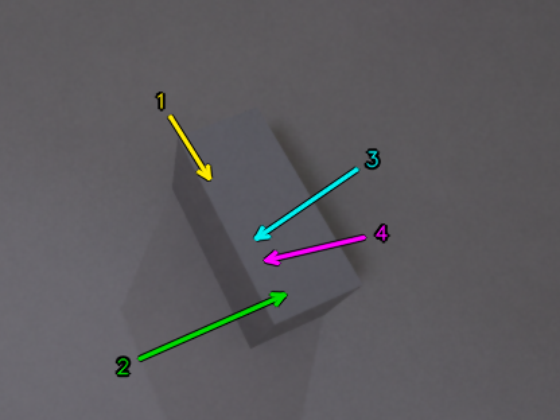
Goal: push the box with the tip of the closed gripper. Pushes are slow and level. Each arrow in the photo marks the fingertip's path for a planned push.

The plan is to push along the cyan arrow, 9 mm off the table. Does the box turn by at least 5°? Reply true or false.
false

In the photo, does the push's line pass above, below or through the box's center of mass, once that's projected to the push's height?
Through it

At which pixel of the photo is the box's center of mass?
(253, 229)

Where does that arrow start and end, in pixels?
From (356, 169) to (256, 238)
